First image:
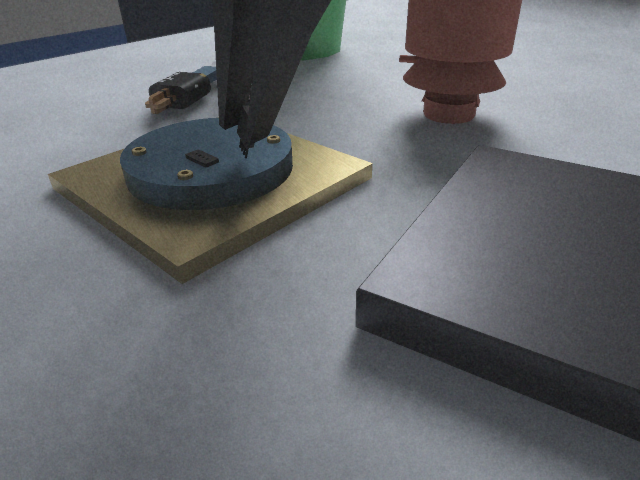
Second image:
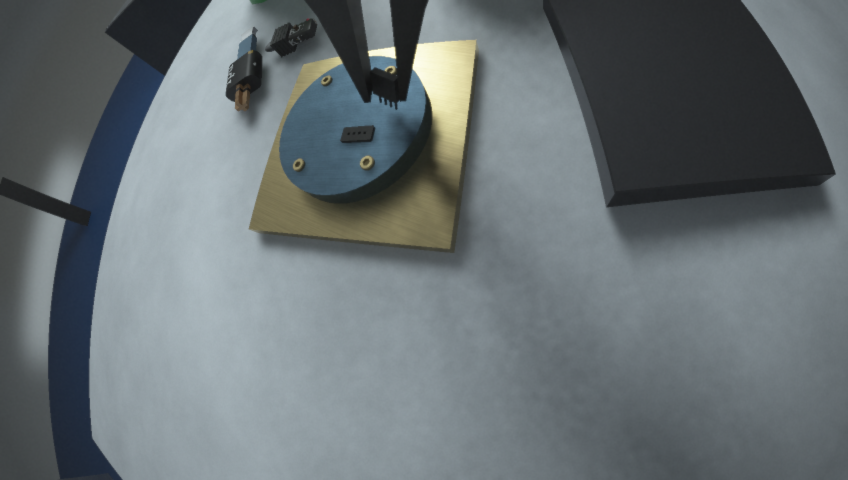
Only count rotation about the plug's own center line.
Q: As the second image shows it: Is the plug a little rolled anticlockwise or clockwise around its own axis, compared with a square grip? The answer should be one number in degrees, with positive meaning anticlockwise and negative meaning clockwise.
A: -31
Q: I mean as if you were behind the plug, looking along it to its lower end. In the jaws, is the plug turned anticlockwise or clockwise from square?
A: clockwise
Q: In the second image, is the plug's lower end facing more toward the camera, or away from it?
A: away
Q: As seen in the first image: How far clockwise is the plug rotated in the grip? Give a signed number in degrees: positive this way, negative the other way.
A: 31
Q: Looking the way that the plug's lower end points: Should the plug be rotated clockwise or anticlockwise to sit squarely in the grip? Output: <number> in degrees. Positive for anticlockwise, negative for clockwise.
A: 31
